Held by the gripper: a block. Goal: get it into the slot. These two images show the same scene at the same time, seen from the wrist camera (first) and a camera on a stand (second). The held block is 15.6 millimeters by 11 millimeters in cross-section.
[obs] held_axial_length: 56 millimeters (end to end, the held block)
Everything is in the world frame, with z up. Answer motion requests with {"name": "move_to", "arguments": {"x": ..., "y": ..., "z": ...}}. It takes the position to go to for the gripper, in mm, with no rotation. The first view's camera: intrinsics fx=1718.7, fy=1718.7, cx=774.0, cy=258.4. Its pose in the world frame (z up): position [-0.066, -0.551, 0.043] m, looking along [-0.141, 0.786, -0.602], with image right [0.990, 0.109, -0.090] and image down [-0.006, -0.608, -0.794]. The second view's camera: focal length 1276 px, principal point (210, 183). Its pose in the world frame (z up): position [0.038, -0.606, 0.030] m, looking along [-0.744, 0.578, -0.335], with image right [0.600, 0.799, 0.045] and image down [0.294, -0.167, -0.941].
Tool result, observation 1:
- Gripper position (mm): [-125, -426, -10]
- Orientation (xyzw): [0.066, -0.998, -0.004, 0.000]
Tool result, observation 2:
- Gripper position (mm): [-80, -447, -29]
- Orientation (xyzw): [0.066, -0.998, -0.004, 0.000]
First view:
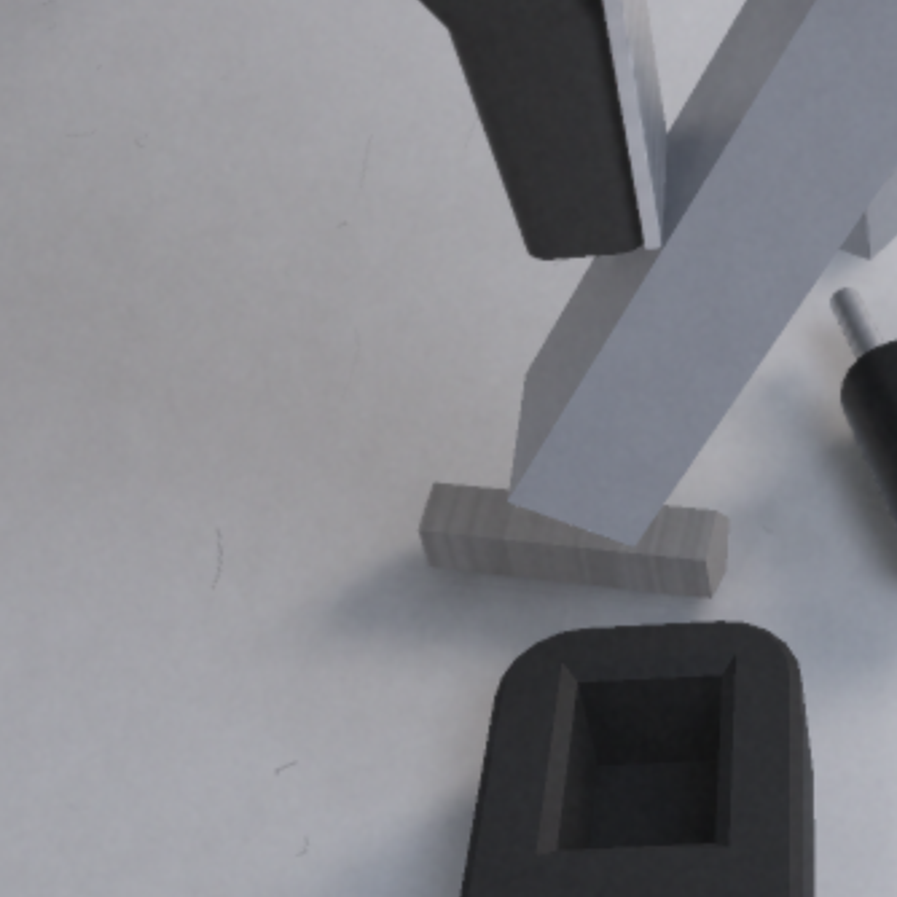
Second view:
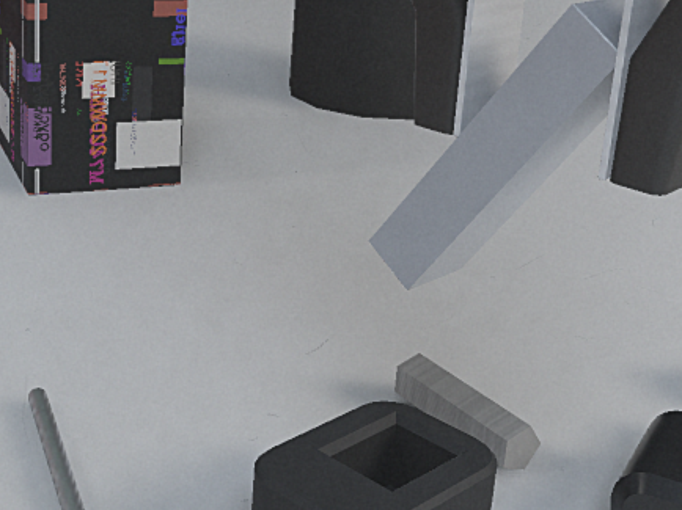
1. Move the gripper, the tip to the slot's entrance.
{"name": "move_to", "arguments": {"x": -80, "y": -447, "z": -68}}
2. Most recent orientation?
[0.066, -0.998, -0.004, 0.000]
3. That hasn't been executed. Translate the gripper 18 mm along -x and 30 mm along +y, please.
{"name": "move_to", "arguments": {"x": -98, "y": -417, "z": -29}}
